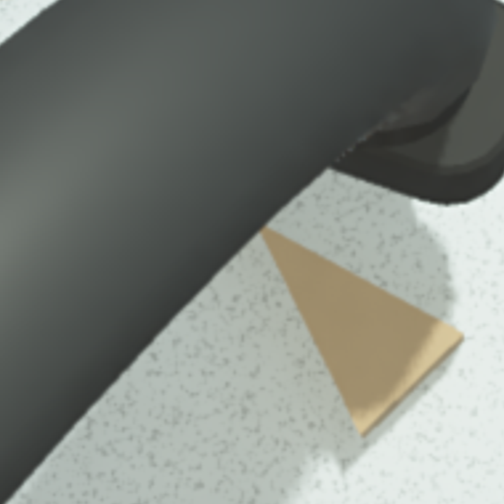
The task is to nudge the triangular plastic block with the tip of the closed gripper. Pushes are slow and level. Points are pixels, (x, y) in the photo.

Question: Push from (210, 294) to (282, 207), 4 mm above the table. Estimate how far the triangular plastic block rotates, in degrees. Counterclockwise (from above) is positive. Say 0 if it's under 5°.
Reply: -22
